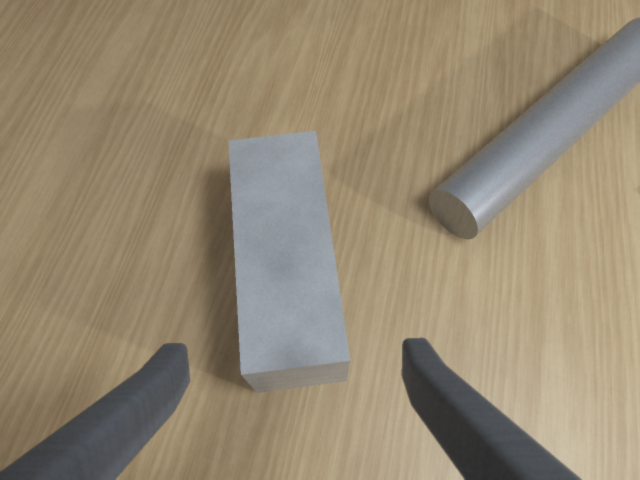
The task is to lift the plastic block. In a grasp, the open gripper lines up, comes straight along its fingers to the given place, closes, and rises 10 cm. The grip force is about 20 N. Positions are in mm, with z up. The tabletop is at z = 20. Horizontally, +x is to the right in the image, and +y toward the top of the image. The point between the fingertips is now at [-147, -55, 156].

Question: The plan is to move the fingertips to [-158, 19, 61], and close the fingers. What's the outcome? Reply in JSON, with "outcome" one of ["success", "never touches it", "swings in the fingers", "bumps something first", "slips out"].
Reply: {"outcome": "success"}

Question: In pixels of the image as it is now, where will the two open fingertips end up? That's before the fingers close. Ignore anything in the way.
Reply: [229, 263] and [349, 260]

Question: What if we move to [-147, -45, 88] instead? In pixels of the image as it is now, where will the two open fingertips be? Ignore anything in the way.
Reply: [231, 373] and [379, 370]

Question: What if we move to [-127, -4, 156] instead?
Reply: [260, 220] and [447, 215]

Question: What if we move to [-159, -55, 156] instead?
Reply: [150, 364] and [363, 360]

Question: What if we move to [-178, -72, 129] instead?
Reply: [114, 430] and [305, 426]

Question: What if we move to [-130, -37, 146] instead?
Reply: [251, 317] and [444, 313]

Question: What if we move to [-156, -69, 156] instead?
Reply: [153, 413] and [375, 408]

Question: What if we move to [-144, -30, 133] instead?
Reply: [219, 310] and [396, 306]
